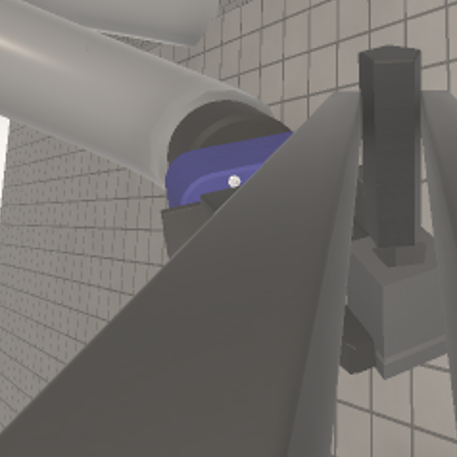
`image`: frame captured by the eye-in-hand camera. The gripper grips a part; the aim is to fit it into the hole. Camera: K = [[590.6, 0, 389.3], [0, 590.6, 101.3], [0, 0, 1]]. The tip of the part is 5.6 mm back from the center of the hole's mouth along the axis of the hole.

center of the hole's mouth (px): (401, 251)
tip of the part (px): (394, 234)
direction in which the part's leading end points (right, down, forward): [0.02, 0.94, 0.35]
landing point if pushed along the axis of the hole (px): (394, 253)
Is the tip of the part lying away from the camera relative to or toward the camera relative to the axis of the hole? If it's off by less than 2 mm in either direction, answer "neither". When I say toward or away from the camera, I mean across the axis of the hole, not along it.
neither
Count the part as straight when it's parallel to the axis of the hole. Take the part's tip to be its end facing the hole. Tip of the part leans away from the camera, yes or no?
Yes
